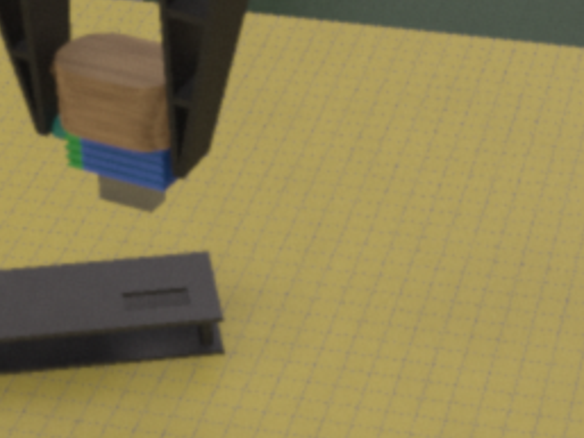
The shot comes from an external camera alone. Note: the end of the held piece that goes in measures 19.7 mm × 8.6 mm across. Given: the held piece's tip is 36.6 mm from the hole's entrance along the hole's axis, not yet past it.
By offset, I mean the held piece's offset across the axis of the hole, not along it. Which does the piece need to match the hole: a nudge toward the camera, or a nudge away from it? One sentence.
It needs a nudge toward the camera.
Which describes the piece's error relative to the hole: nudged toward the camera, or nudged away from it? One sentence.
It's nudged away from the camera.
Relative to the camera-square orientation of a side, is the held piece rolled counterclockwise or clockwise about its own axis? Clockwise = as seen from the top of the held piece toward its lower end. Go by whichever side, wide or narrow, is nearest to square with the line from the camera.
Clockwise
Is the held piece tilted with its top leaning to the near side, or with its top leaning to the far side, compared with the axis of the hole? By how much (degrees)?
0 degrees
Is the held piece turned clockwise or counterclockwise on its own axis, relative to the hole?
Clockwise
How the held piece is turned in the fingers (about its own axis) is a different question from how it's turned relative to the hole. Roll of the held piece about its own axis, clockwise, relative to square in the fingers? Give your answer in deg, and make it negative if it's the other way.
0
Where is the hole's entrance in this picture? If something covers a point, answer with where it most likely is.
(155,299)
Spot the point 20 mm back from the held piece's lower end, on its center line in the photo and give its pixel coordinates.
(129,145)
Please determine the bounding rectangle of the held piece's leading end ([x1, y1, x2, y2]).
[101, 187, 164, 213]
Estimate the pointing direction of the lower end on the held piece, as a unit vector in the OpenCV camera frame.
[0.02, 0.77, 0.64]
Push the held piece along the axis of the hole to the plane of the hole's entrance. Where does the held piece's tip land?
(139,295)
